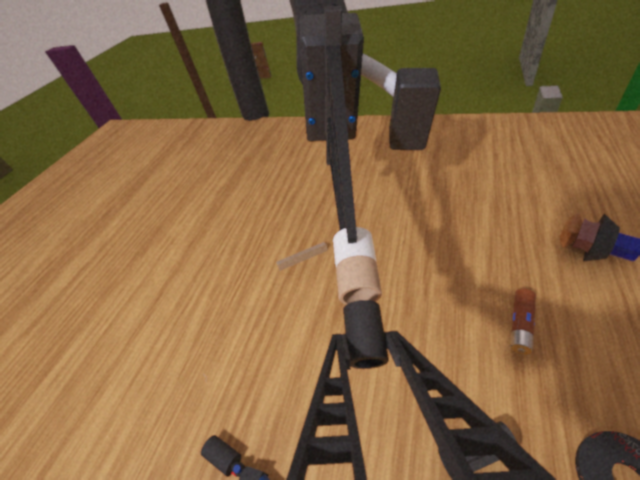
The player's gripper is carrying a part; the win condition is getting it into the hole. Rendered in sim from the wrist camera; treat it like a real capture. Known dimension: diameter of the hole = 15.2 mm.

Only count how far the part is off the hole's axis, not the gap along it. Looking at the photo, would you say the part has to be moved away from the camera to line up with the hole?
Yes

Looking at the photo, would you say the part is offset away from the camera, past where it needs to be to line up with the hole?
No
